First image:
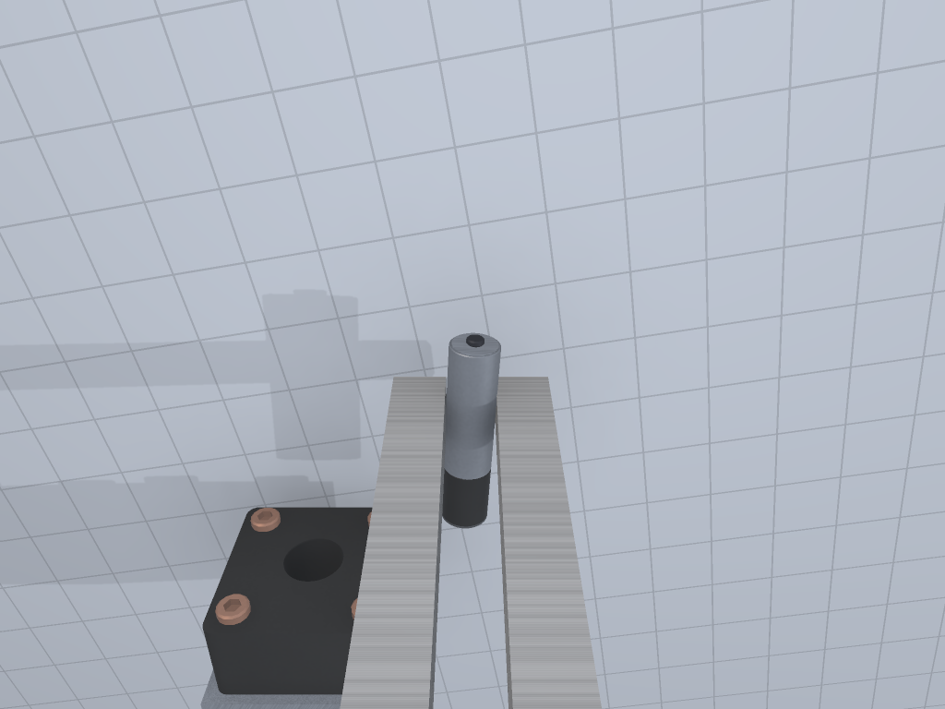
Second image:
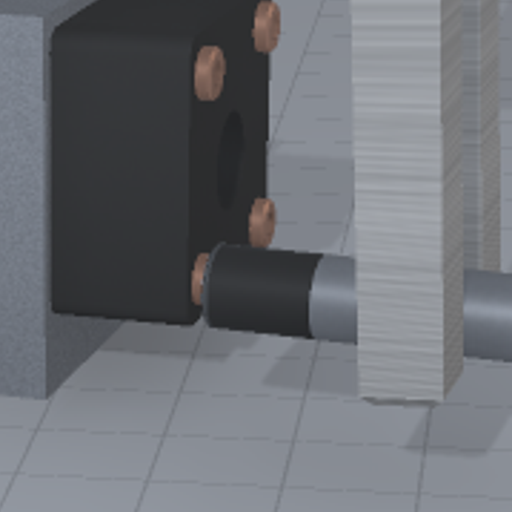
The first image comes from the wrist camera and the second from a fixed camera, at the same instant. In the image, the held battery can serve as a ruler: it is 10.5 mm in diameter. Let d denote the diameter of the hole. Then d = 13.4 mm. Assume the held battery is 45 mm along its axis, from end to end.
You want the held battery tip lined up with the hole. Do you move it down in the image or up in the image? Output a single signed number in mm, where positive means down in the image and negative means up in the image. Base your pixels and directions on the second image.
-16.0
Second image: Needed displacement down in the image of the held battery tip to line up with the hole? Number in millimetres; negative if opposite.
-16.0
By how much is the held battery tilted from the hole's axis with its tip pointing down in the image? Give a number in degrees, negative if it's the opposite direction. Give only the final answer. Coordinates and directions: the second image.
-1
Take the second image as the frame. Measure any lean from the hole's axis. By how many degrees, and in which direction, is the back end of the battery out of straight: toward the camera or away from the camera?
3°, toward the camera
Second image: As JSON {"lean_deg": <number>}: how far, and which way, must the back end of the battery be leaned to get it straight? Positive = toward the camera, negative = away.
{"lean_deg": -3}
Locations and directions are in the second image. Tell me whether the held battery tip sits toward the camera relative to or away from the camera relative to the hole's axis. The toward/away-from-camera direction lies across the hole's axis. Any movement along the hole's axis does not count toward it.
toward
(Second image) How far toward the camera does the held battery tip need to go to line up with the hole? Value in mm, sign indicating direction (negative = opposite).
-30.7
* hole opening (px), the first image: (313, 559)
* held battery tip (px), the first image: (464, 513)
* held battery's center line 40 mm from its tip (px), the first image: (474, 361)
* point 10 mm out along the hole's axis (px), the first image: (308, 525)
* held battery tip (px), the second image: (213, 285)
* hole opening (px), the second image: (230, 161)
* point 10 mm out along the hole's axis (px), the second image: (303, 166)
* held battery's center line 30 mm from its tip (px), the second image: (449, 311)
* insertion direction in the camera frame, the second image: [-0.93, -0.12, 0.35]
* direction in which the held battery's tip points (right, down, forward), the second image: [-0.91, -0.15, 0.40]
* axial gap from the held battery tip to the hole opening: 7.6 mm
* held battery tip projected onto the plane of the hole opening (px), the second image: (155, 280)
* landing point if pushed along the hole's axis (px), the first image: (464, 538)
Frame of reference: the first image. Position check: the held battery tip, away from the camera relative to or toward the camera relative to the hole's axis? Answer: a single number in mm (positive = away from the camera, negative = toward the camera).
1.5
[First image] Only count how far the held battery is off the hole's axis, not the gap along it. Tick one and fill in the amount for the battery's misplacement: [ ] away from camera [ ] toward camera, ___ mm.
Away from camera, 1.5 mm
